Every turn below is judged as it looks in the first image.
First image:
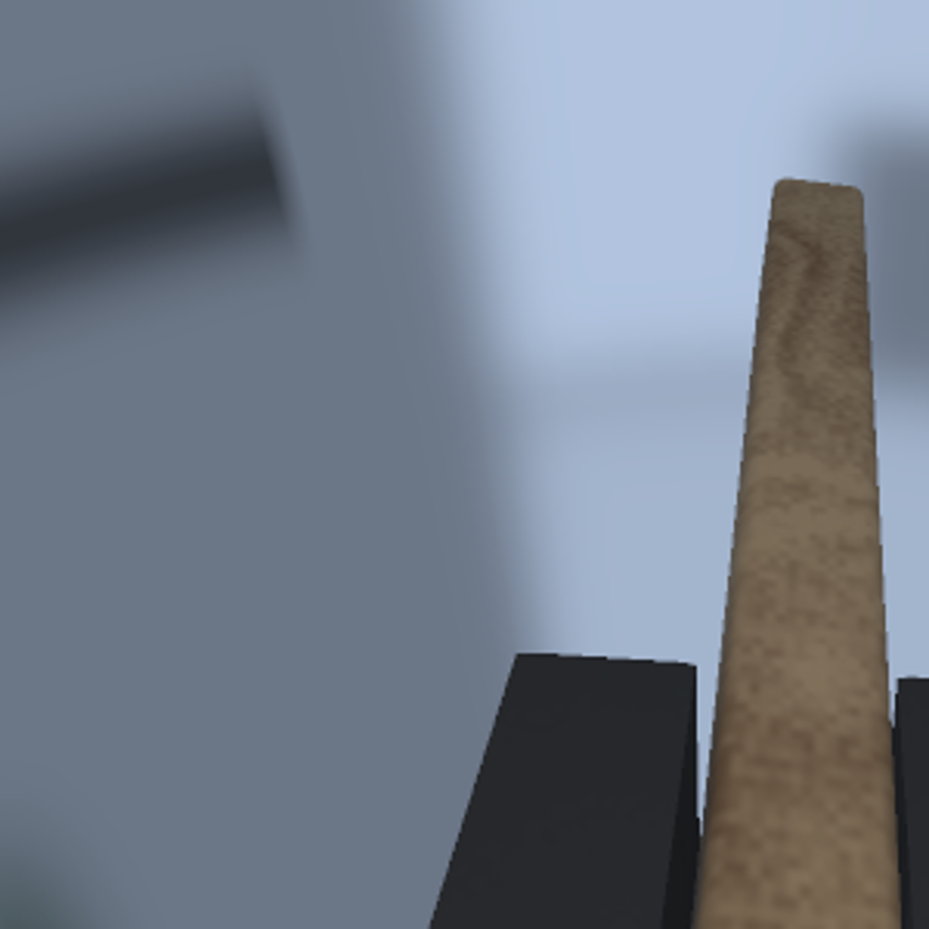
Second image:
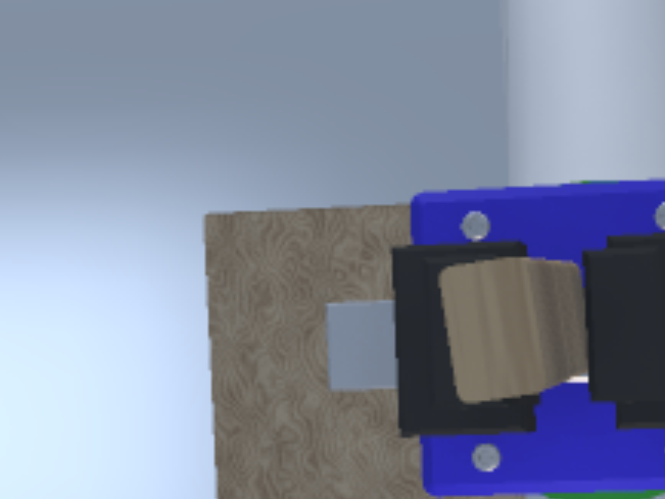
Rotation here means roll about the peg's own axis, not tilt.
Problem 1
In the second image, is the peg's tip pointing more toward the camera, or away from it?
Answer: toward
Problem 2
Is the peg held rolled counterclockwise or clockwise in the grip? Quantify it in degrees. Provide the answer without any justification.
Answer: clockwise, 6°
